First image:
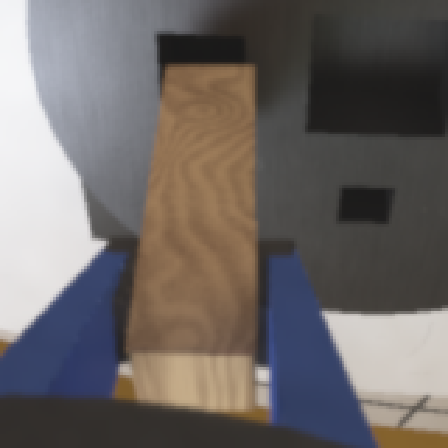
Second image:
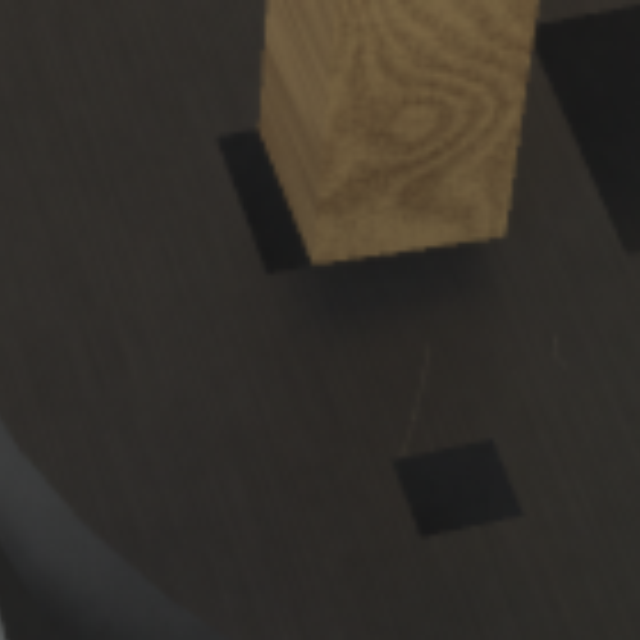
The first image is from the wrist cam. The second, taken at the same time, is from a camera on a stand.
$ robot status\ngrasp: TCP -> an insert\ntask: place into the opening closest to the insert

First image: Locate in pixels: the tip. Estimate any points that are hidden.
(211, 98)

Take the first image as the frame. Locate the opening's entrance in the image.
(200, 70)

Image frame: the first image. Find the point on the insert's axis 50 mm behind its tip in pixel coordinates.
(202, 237)

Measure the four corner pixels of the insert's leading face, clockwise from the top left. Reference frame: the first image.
(169, 66), (251, 66), (251, 128), (174, 127)

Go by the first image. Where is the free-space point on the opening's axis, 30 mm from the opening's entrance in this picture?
(183, 144)

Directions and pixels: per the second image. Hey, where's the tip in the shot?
(380, 187)

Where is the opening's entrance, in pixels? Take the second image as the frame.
(338, 185)

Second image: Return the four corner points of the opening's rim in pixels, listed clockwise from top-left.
(215, 136), (406, 99), (462, 234), (267, 274)

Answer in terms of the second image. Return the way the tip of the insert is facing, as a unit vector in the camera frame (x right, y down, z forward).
[-0.08, 0.53, 0.84]

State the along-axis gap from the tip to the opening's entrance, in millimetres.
4.2 mm

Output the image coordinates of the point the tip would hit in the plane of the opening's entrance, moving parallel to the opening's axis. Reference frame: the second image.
(380, 215)

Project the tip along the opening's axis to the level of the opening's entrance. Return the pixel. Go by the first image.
(213, 88)

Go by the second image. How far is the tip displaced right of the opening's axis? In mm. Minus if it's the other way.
5.0

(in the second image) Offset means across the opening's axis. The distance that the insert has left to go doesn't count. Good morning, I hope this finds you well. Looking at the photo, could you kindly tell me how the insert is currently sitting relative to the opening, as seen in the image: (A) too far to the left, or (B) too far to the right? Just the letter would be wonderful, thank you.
B

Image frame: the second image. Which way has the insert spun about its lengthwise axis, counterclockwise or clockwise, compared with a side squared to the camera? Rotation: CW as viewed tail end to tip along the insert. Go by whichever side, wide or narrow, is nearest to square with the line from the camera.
counterclockwise

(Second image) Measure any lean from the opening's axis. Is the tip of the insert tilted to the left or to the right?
The tip is tilted to the left.

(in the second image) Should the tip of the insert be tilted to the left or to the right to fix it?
The tip should be tilted to the right.

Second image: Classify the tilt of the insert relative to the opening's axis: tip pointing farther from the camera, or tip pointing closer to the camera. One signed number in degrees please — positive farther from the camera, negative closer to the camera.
-2

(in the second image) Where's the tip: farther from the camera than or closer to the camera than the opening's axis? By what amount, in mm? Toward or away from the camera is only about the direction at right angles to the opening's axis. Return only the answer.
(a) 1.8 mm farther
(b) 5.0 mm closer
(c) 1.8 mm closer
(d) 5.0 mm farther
b

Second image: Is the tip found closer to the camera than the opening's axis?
yes

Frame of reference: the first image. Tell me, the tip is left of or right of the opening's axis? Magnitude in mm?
right, 4.6 mm
